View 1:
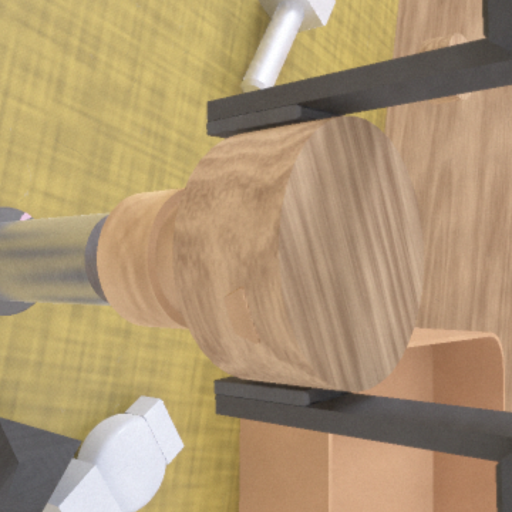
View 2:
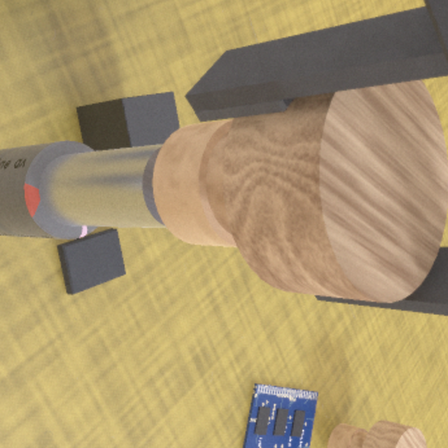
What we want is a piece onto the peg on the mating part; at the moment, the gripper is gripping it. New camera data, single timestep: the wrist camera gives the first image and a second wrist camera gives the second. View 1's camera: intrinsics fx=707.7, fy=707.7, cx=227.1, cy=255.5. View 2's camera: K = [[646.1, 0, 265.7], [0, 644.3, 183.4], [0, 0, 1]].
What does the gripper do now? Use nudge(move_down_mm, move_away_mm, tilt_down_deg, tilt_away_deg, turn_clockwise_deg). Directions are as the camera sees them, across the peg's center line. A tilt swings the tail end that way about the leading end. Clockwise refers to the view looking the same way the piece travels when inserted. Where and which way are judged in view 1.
nudge(-0.2, -0.1, 0, 0, 0)
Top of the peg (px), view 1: (123, 259)
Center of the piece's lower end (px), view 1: (149, 259)
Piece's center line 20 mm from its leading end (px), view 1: (233, 257)
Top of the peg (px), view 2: (176, 185)
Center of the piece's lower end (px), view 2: (199, 184)
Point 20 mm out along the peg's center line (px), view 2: (248, 182)
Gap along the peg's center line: 7 mm
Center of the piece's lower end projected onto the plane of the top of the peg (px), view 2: (176, 185)
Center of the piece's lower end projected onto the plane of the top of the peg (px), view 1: (123, 259)
